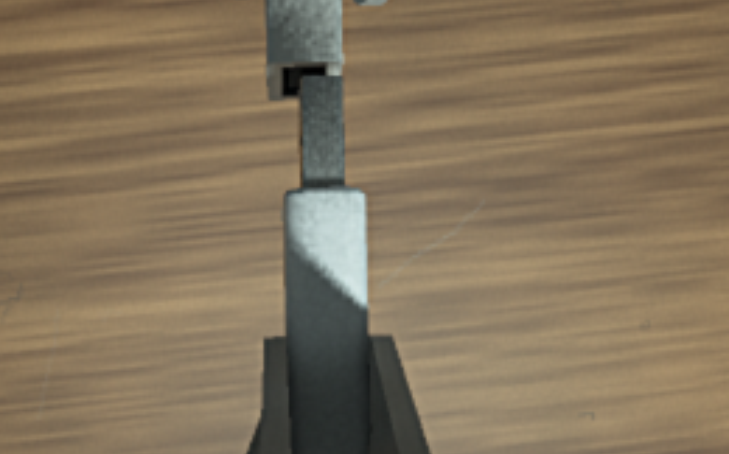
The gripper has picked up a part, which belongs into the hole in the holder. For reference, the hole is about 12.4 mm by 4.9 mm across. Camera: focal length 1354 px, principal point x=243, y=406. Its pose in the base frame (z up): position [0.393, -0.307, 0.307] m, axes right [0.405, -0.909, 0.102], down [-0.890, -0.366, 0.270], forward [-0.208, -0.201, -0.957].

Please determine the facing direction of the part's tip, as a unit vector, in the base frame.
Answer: [0.87, 0.38, -0.30]
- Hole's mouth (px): x=303, y=81

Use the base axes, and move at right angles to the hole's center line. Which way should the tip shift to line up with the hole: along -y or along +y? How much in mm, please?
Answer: +y, 0.4 mm
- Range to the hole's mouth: 15.6 cm

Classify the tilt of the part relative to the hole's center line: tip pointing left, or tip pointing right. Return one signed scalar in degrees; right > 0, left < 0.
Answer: 0

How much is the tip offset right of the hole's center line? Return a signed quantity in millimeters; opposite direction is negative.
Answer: 1.8

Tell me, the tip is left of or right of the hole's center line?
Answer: Right

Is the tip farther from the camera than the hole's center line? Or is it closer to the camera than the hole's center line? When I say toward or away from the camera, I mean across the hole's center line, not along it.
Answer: Closer

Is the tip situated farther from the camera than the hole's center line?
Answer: No
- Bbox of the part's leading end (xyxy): [298, 74, 343, 104]
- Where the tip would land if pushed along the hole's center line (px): x=319, y=69

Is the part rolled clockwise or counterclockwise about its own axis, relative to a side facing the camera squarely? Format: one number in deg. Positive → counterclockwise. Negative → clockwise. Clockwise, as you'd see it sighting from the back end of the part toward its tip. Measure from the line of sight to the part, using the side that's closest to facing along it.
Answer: -2
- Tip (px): x=319, y=90
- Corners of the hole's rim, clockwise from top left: x=281, y=66, x=327, y=65, x=323, y=95, x=281, y=96

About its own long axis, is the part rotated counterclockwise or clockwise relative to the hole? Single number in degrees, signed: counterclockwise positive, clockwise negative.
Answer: 0
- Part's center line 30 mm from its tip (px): x=325, y=366
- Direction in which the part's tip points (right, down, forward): [-0.02, -1.00, 0.03]
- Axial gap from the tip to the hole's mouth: 2.2 mm
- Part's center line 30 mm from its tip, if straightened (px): x=325, y=366
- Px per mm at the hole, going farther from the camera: 2.4

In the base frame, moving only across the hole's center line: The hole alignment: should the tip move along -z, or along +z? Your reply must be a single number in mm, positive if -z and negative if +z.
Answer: 4.6
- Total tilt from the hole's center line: 0°
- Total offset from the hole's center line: 4.9 mm
